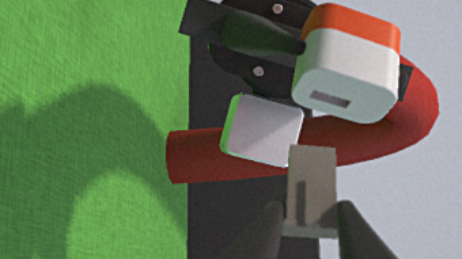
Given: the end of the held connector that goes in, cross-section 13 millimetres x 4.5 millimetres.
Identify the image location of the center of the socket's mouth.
[330, 99]
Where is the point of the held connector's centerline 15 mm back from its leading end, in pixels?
[311, 193]
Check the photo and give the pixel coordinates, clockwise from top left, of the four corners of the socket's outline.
[313, 89], [351, 101], [345, 108], [308, 97]
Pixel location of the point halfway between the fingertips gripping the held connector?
[310, 208]
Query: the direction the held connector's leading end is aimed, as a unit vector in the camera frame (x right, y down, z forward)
[-0.03, -0.74, 0.67]
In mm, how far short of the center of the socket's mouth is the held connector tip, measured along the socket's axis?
29.5 mm
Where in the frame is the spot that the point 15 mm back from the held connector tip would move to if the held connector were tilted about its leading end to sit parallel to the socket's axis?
[305, 197]
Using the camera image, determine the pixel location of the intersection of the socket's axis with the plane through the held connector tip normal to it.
[319, 177]
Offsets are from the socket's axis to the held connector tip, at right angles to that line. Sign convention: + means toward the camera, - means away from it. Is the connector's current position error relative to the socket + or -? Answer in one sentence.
The error is +.
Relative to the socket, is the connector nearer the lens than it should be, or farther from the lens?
Nearer
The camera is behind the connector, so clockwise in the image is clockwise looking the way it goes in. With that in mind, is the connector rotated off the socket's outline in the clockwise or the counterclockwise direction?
It's rotated off in the counterclockwise direction.
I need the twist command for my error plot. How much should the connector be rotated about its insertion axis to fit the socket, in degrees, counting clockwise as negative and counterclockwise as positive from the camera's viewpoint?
-12.5°
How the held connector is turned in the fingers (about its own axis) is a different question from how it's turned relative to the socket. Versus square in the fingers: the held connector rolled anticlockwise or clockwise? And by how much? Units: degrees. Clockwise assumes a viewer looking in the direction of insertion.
8.1° clockwise
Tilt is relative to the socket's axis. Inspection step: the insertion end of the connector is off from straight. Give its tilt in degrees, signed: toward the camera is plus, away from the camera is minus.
-9.9°
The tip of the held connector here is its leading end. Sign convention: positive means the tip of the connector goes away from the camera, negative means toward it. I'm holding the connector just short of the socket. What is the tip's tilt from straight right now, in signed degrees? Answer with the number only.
9.9
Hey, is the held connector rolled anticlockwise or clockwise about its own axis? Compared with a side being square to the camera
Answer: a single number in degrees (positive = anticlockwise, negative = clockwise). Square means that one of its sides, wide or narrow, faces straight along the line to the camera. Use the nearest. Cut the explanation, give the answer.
-6.8
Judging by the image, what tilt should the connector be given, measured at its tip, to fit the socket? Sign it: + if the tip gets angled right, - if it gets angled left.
5.7°
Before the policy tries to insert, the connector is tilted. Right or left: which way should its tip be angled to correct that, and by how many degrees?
Right, 5.7 degrees
